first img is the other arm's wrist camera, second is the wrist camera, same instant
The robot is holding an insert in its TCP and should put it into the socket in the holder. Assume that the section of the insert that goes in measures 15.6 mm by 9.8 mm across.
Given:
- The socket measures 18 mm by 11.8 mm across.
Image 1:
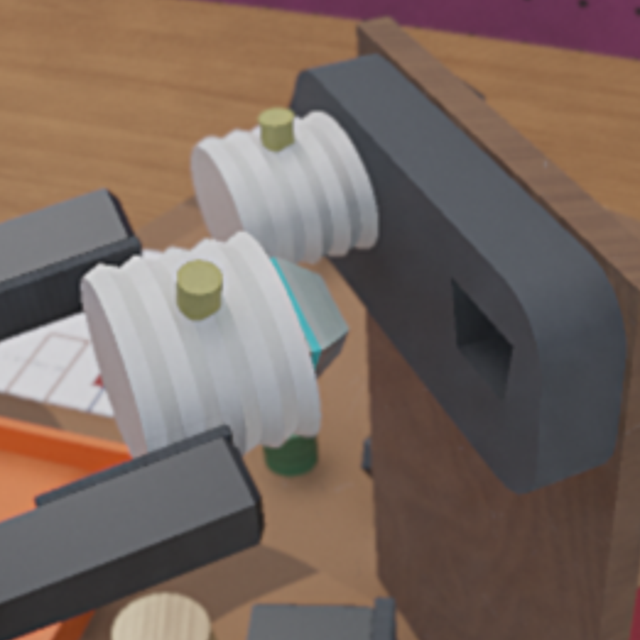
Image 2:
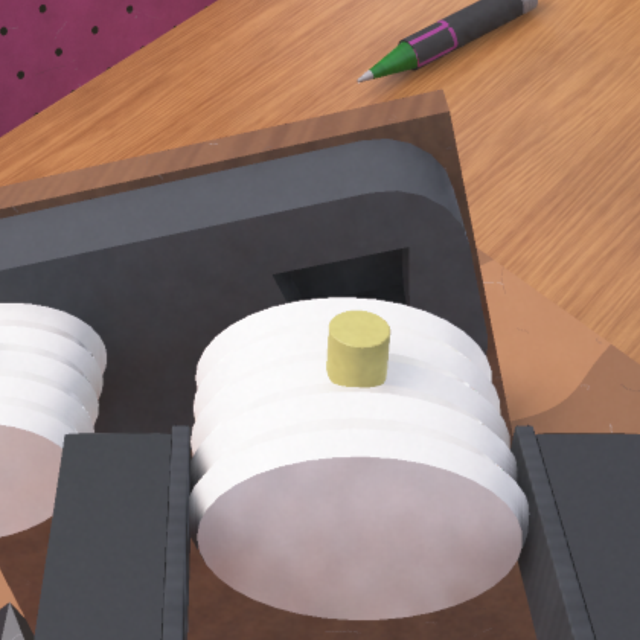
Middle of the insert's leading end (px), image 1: (332, 316)
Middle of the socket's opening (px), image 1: (480, 343)
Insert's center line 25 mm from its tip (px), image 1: (147, 365)
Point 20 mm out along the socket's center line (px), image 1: (349, 385)
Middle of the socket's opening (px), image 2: (349, 296)
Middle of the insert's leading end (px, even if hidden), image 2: (338, 333)
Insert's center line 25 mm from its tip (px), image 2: (355, 503)
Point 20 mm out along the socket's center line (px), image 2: (362, 402)
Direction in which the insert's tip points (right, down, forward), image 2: [0.03, -0.44, 0.90]
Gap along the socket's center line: 21.8 mm
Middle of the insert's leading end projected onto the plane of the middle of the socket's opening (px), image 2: (327, 222)
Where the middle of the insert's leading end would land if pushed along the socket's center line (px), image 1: (481, 272)

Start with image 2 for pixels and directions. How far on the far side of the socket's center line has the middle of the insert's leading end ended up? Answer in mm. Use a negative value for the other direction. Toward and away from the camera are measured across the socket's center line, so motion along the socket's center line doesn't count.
-11.9

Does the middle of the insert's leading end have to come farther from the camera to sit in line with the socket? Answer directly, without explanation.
Yes

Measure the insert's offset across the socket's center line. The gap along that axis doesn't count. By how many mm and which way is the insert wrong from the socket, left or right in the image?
1.8 mm left

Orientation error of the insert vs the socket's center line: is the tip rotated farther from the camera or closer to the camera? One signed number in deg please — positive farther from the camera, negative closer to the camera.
2

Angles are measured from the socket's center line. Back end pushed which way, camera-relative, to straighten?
Away from the camera.

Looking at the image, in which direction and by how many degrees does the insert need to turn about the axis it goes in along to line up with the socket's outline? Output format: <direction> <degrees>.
counterclockwise 15

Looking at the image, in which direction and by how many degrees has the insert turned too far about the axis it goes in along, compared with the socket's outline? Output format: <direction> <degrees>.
clockwise 15
